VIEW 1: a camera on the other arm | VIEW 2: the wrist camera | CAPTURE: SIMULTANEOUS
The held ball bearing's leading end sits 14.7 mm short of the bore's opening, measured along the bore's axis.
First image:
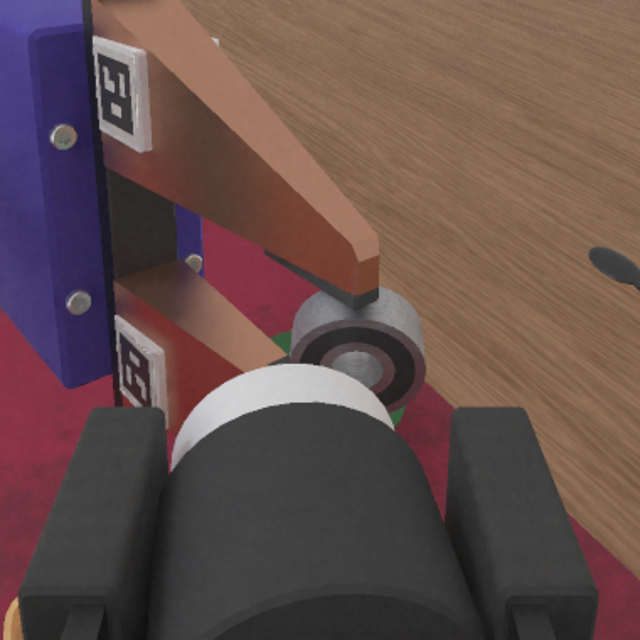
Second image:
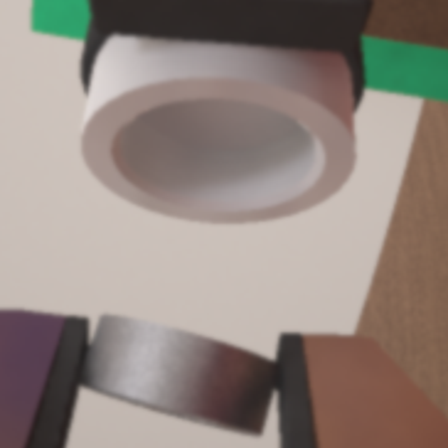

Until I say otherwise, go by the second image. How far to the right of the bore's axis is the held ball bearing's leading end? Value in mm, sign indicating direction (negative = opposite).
-1.3
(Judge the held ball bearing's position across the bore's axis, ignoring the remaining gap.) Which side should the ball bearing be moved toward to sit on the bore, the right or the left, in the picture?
right
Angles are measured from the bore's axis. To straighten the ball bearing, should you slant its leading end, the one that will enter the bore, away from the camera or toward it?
away
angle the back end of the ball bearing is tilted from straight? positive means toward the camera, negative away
-11°
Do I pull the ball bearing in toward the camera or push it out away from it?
Pull it in toward the camera, 11.2 mm.
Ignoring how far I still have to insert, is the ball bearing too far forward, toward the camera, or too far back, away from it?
It's too far back.
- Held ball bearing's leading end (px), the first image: (356, 370)
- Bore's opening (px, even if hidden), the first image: (285, 461)
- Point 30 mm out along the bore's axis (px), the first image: (264, 322)
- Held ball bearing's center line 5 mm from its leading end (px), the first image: (357, 343)
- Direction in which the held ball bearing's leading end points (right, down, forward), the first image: [-0.06, 0.48, -0.87]
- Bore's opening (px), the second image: (217, 161)
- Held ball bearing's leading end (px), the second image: (190, 344)
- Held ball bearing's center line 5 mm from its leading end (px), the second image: (175, 391)
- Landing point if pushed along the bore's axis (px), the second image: (200, 214)
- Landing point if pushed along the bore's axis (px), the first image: (380, 444)
